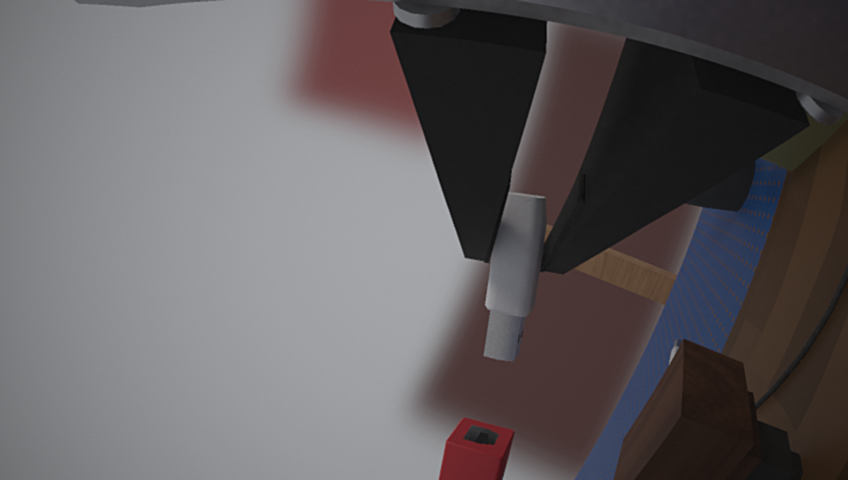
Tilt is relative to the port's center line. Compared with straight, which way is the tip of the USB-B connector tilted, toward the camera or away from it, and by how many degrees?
Away from the camera, 4°

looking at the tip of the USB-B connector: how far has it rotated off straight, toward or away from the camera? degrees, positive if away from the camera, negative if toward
+4°

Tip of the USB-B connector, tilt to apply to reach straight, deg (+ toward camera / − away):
4°

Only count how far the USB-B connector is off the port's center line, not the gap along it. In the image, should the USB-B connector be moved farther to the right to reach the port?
No
